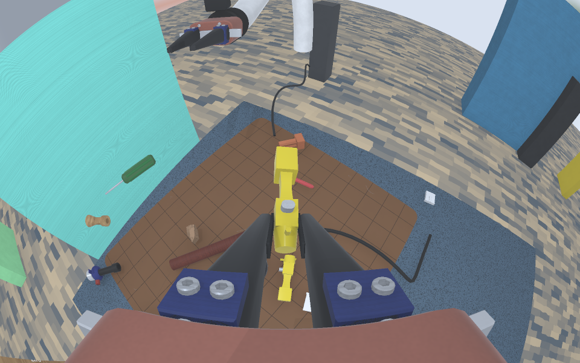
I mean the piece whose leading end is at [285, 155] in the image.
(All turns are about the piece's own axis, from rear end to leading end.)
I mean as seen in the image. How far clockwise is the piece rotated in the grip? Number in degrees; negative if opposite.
7

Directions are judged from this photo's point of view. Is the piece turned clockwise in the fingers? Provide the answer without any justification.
Yes
